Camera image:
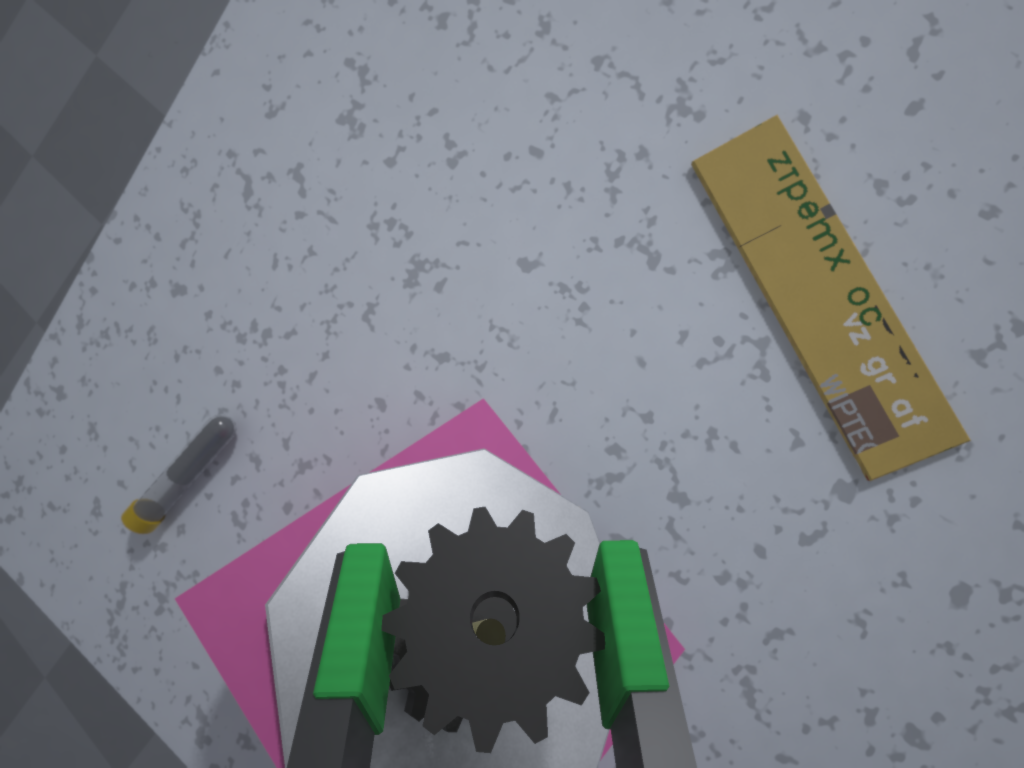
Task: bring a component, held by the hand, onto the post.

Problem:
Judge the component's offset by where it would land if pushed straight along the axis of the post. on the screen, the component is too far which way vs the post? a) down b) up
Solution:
b
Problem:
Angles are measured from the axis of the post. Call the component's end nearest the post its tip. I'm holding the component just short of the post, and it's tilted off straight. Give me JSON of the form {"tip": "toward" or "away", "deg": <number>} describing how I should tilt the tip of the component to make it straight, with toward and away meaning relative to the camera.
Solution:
{"tip": "toward", "deg": 15}
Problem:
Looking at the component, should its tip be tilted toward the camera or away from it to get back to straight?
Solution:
toward
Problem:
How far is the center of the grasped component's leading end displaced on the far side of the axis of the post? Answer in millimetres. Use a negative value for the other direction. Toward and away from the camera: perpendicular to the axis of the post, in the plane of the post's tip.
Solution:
-1
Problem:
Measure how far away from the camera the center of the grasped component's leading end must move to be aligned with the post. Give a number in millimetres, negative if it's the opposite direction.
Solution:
1
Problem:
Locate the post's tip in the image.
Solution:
(490, 635)
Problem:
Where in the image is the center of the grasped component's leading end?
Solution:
(494, 620)
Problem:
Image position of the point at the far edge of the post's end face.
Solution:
(505, 632)
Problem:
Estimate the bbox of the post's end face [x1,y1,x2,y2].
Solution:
[475, 618, 505, 653]
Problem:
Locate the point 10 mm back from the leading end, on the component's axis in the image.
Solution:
(494, 618)
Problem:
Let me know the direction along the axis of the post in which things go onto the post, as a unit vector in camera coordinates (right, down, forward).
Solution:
[-0.30, 0.45, 0.84]
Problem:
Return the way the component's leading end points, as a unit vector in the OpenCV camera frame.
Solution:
[-0.03, 0.45, 0.89]
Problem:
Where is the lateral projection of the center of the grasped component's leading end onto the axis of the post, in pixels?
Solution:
(499, 634)
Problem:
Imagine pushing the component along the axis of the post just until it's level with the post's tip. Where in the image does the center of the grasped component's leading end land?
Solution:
(485, 622)
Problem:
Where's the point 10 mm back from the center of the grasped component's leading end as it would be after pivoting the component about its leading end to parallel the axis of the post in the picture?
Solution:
(508, 617)
